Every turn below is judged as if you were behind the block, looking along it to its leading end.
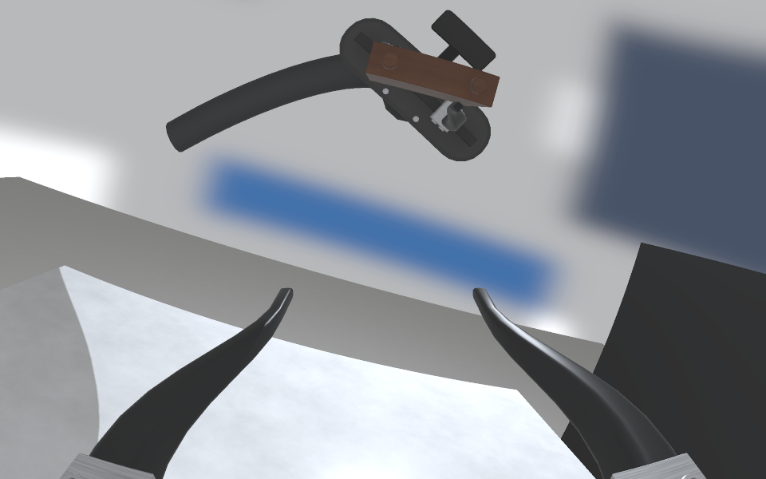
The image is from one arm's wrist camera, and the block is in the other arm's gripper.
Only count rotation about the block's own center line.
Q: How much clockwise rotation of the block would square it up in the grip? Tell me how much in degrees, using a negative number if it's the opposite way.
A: -29
